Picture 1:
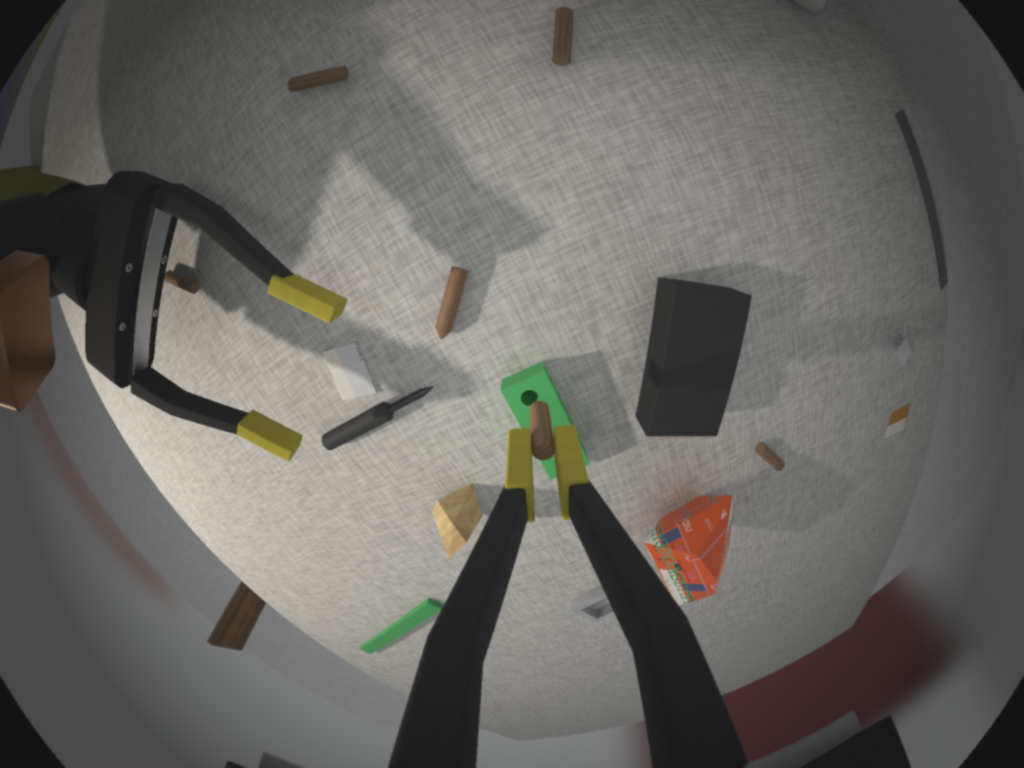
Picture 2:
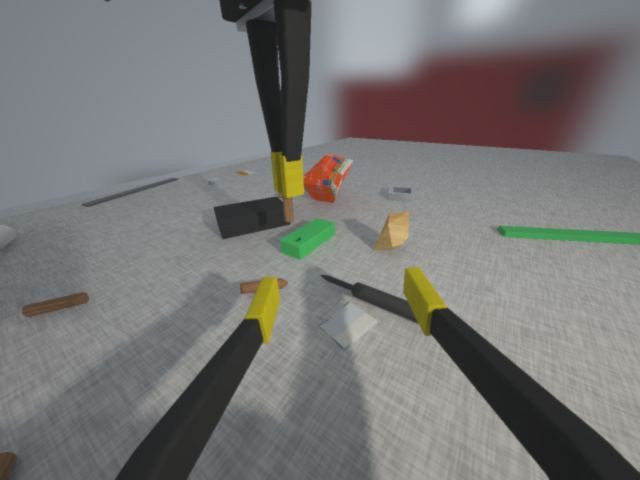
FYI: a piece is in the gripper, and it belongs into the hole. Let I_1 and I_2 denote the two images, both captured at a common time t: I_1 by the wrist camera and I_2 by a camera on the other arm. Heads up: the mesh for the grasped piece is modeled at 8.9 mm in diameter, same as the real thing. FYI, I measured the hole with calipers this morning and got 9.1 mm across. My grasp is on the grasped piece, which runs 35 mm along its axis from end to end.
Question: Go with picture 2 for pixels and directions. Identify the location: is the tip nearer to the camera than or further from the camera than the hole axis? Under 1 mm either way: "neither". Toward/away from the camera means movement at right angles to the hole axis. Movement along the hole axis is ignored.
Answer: further
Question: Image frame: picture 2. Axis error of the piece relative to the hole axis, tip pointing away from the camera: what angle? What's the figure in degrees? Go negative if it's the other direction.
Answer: 0
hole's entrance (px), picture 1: (529, 398)
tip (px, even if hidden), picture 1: (539, 408)
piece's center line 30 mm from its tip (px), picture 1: (542, 445)
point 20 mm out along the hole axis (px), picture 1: (530, 417)
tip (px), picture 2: (289, 220)
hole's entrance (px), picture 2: (296, 239)
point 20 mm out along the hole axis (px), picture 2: (295, 220)
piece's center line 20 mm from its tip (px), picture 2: (287, 200)
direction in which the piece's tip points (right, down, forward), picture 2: [0.01, 0.87, 0.50]
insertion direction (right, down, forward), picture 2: [0.01, 0.87, 0.50]
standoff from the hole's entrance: 20 mm
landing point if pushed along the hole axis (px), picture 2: (290, 238)
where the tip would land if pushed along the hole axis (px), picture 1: (537, 390)
